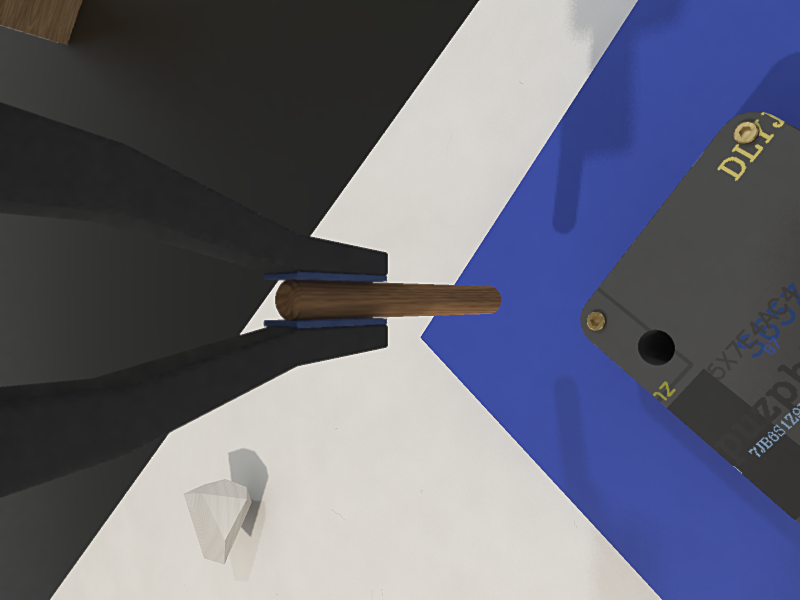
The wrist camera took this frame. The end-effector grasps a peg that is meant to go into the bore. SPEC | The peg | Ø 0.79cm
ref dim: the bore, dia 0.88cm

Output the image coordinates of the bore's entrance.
(656,347)

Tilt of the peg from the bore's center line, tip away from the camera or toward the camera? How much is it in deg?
0°

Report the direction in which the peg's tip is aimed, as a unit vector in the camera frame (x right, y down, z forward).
[0.65, 0.00, 0.76]

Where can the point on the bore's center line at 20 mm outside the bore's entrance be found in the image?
(626,353)

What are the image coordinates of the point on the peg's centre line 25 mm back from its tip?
(437,299)

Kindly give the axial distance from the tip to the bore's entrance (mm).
7.0

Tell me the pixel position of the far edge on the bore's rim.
(637,348)

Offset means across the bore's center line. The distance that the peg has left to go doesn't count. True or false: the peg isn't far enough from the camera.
False

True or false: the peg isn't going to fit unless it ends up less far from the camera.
True

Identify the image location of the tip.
(491,299)

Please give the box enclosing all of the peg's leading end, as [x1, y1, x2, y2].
[482, 289, 500, 310]

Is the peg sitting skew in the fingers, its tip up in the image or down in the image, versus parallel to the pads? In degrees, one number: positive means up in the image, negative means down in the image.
0

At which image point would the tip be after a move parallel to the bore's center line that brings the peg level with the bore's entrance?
(503,299)

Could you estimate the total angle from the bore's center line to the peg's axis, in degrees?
0
